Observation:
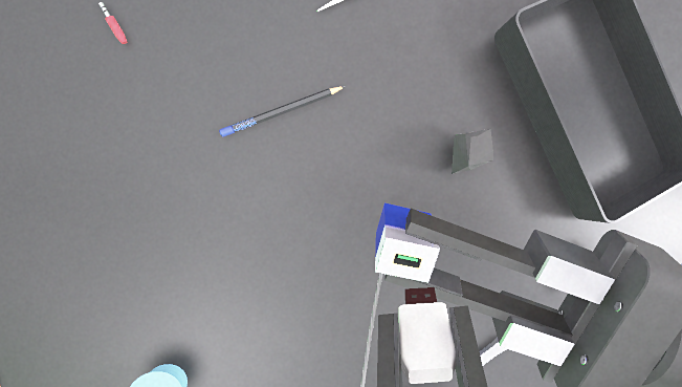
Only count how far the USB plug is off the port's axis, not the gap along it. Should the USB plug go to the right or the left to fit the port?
It should go to the left.
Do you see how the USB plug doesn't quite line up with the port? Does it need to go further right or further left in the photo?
It needs to go further left.
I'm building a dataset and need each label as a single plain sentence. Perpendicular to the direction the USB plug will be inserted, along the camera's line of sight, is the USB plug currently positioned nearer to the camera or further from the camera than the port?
It is positioned nearer to the camera.
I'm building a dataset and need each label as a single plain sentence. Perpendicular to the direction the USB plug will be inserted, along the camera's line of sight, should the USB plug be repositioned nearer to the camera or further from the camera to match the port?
It should be repositioned further from the camera.
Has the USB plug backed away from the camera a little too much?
No
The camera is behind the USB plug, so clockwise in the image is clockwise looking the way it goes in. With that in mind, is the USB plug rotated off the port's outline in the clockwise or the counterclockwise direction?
It's rotated off in the counterclockwise direction.
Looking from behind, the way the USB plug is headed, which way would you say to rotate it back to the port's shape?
Clockwise.
